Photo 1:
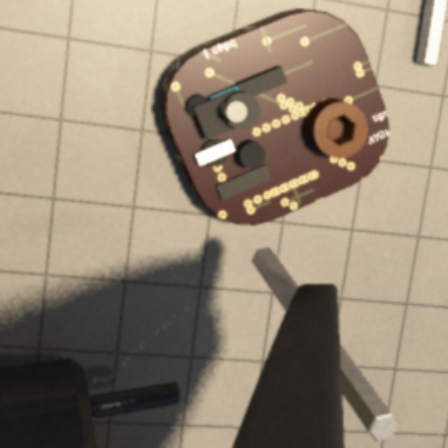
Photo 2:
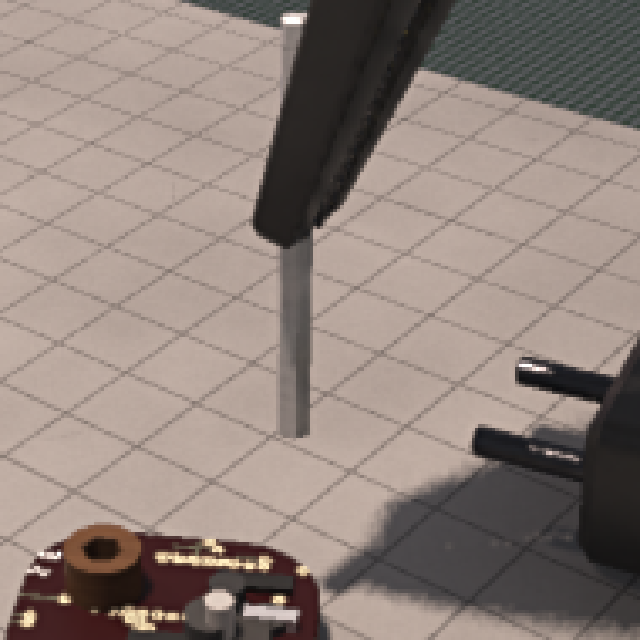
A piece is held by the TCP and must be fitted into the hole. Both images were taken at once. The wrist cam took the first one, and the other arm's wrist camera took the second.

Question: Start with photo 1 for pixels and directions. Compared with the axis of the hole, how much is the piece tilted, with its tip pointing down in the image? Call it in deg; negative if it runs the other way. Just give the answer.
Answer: -11
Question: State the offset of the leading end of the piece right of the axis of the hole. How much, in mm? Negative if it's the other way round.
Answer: -17.5
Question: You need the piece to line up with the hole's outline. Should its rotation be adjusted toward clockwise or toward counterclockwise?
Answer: It should be adjusted toward counterclockwise.
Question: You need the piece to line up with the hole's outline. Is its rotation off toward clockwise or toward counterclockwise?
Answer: It's off toward clockwise.
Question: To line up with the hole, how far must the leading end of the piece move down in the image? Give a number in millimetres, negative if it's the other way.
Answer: -19.3
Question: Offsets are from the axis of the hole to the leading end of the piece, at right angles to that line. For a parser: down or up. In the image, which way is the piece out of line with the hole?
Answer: down
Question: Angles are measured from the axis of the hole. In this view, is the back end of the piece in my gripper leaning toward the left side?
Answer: No
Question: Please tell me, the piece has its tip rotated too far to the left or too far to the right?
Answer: Too far to the left.
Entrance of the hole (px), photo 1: [341, 130]
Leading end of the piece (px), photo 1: [263, 257]
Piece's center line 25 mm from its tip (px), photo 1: [311, 326]
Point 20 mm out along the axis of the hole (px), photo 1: [375, 147]
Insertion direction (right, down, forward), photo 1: [-0.33, -0.28, 0.90]
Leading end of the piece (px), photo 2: [292, 433]
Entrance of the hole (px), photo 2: [102, 548]
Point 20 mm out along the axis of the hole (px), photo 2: [94, 419]
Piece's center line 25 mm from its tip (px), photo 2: [295, 247]
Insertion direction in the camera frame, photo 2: [0.08, 0.88, 0.48]
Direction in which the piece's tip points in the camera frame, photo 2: [0.03, 0.96, 0.29]
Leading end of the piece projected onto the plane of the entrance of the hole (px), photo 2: [292, 506]
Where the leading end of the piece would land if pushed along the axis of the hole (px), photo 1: [249, 242]
